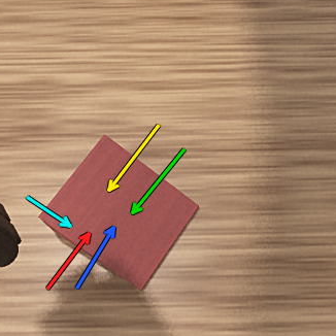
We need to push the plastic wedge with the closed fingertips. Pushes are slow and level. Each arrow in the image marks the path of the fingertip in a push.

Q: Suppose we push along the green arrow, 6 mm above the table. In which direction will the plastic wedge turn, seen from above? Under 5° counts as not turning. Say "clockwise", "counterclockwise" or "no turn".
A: clockwise
